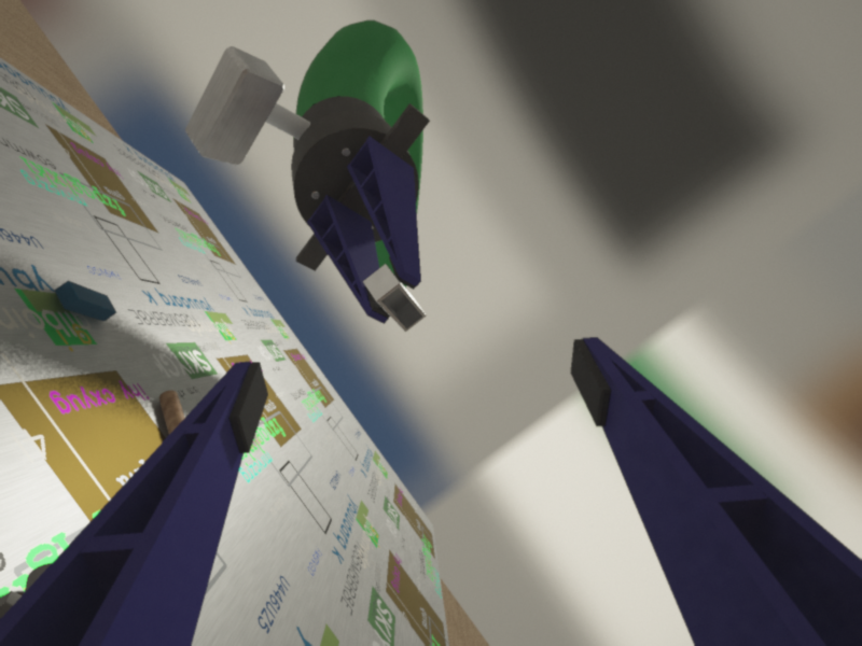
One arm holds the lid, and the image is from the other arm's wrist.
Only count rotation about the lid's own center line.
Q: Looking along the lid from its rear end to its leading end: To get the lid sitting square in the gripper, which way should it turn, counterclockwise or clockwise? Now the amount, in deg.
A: clockwise, 21°
